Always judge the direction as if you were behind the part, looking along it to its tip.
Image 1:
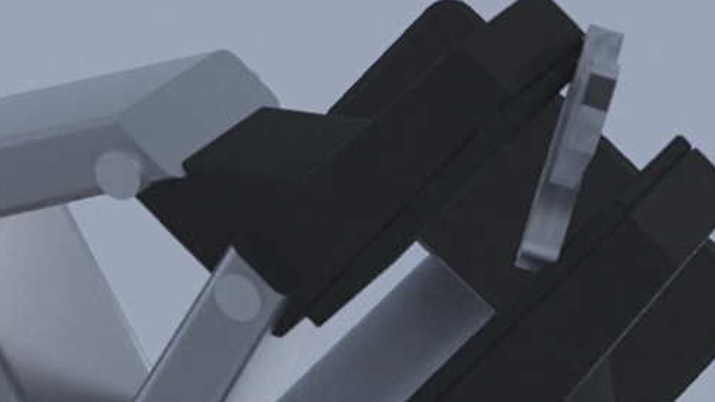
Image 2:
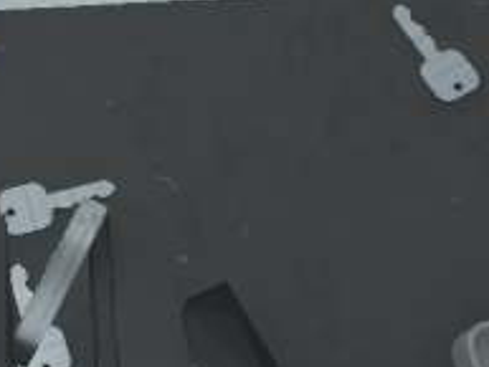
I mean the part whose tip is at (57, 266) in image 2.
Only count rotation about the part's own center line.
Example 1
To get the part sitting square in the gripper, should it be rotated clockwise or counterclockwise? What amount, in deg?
counterclockwise, 28.6°
